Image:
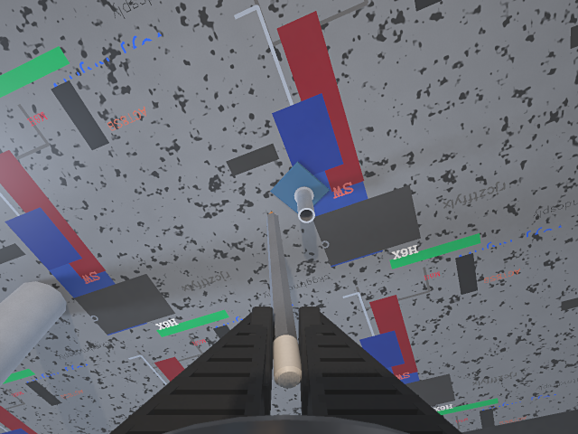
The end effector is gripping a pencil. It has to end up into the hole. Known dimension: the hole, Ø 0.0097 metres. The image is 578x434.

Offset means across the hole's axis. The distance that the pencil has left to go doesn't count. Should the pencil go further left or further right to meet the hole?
right

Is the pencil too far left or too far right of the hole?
left

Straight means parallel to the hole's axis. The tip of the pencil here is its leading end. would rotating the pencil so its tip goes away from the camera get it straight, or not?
no

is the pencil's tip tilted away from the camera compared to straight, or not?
yes

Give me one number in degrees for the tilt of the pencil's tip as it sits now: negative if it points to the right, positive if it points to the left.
+4.7°

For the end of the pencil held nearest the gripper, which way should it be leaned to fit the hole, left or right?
left

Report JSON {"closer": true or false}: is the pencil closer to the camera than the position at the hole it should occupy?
{"closer": true}

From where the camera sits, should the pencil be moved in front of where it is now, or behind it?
behind

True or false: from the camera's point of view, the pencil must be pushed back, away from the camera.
True
